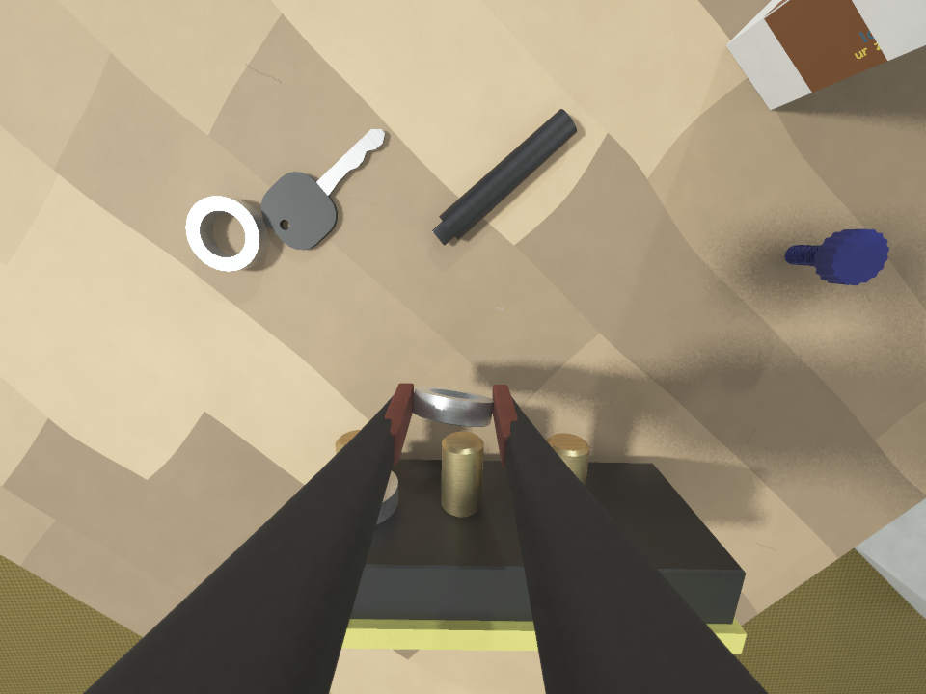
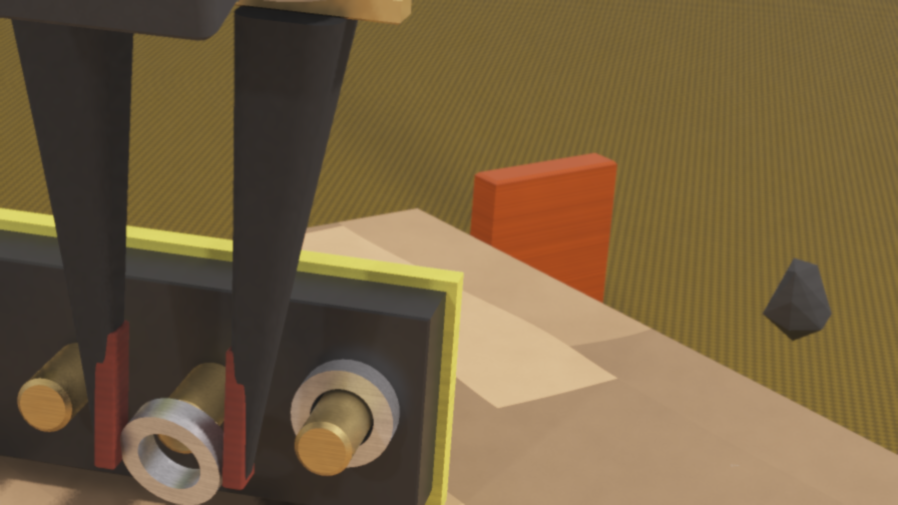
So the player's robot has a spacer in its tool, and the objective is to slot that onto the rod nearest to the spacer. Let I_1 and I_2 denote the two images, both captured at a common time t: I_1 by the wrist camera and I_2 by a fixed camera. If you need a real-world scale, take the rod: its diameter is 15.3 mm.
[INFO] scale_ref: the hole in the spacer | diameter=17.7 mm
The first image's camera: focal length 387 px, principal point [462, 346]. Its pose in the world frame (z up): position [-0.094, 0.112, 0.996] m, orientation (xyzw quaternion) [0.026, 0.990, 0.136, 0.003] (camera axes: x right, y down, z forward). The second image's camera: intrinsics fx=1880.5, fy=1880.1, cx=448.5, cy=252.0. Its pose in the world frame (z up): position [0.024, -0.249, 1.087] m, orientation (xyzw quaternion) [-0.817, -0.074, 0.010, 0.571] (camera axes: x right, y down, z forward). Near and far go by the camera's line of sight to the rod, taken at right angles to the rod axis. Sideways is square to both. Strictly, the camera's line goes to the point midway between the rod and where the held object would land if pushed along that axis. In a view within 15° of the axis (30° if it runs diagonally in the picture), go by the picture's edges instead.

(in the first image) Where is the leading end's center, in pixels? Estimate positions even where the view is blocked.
[450, 416]
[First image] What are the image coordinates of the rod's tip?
[462, 439]
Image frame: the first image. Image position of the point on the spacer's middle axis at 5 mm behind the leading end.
[453, 402]
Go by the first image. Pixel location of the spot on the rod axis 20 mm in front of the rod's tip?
[463, 388]
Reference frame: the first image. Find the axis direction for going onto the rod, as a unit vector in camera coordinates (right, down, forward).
[-0.02, 0.96, 0.27]
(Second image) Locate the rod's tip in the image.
[180, 428]
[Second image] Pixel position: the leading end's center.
[184, 441]
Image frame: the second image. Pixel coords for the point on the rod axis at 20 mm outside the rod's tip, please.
[153, 461]
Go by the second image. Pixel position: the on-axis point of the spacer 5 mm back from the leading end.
[174, 454]
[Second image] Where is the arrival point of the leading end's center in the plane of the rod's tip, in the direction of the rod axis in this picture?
[196, 425]
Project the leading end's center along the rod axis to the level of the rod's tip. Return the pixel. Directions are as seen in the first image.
[450, 441]
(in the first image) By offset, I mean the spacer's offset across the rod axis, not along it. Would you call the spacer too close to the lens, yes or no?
Yes
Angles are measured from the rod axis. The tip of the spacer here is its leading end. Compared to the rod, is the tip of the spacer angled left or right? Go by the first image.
Left.
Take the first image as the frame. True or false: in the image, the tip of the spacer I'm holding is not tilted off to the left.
False
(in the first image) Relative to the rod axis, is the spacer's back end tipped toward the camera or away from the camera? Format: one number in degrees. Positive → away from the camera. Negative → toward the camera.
+16
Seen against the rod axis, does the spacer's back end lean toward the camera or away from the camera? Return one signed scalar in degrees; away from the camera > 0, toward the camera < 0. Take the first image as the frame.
+16
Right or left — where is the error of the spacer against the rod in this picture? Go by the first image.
Left
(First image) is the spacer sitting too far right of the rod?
no
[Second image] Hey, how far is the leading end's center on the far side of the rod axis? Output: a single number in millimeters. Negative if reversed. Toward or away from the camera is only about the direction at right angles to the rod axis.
-3.7
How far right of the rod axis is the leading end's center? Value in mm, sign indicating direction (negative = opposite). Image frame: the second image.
+2.8
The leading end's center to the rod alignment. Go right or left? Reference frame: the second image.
Left
